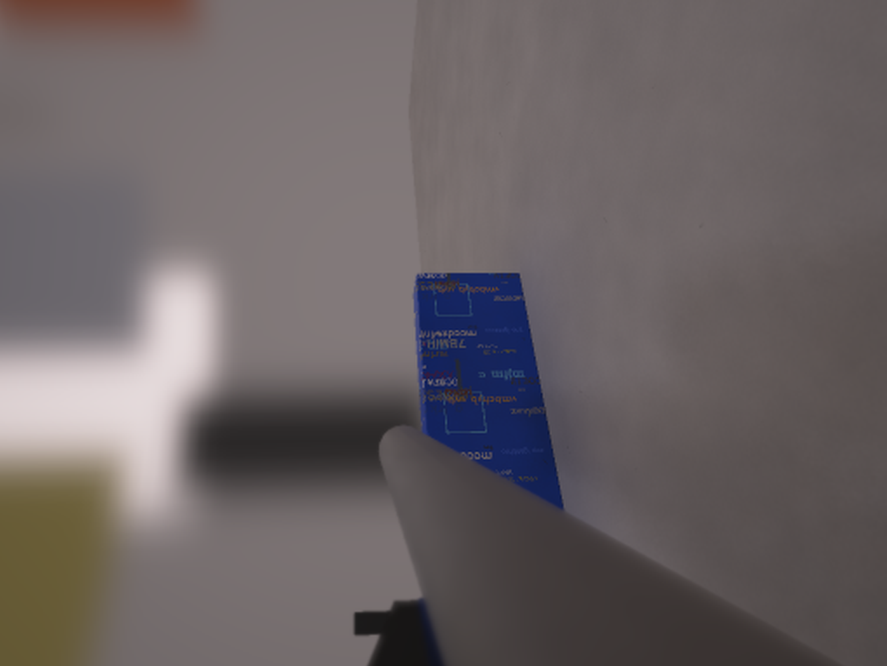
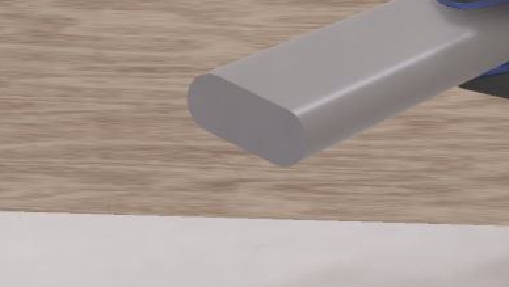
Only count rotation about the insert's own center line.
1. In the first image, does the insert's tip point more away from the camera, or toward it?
Away
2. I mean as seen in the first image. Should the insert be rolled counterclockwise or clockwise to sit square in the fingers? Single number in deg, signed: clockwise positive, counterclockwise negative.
+17
